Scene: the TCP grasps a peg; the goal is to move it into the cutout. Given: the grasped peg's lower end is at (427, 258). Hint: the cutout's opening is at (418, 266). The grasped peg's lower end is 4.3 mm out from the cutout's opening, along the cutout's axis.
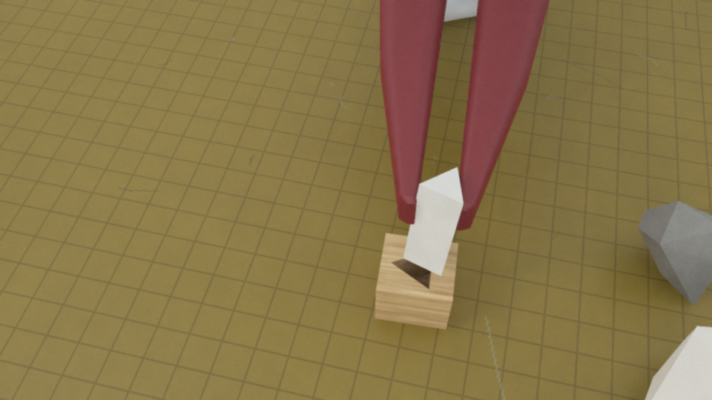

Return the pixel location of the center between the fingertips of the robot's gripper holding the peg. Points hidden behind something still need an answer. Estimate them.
(435, 217)

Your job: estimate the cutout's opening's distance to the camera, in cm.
21.5 cm

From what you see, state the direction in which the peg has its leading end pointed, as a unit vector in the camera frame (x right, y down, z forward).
[-0.08, 0.63, 0.77]

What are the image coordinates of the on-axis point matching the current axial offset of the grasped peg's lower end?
(419, 259)

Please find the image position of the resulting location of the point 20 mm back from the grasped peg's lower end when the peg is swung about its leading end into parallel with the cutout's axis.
(432, 222)

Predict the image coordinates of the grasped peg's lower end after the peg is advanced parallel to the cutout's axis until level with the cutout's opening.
(425, 265)

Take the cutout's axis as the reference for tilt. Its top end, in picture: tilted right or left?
right

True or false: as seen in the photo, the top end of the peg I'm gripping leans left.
False

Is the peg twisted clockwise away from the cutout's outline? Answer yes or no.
No

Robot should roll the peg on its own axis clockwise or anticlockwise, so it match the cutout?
clockwise

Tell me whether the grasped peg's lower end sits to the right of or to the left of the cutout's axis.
Right

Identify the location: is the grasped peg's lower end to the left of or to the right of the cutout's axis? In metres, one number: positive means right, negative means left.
0.002

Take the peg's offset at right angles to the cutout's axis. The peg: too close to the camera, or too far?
Too far

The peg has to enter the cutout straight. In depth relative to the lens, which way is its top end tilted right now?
Away from the lens

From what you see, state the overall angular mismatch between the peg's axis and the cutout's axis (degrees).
6
